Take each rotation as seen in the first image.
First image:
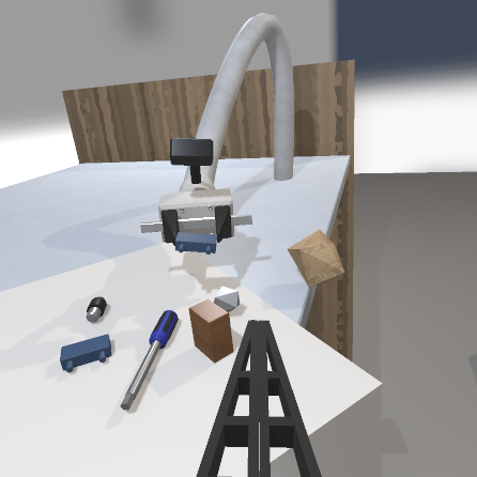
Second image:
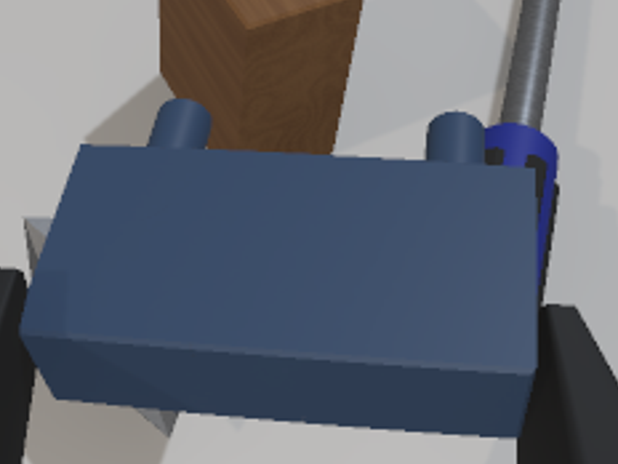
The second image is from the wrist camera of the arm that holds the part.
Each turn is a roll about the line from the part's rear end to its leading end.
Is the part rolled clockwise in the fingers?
yes
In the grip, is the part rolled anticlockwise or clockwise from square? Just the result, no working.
clockwise
